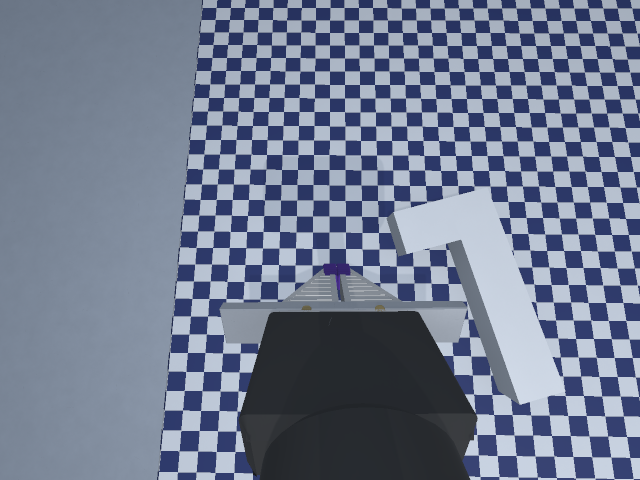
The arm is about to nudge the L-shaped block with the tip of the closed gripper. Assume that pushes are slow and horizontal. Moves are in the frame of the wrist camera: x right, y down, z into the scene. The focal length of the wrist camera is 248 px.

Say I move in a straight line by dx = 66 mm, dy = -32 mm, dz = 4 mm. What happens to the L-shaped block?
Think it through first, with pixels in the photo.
The push goes from [336, 270] to [430, 223].
In the photo, it goes mostly right.
The center of mass is at [476, 274].
The push's line passes above the center of mass.
Pushing right, above the center of mass, turns it clockwise.
Answer: It slides, and turns clockwise by about 20° (seen from above).

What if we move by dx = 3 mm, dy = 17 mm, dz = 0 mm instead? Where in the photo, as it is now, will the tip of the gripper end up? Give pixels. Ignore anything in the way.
[340, 294]

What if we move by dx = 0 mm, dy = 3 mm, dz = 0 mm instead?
[336, 274]
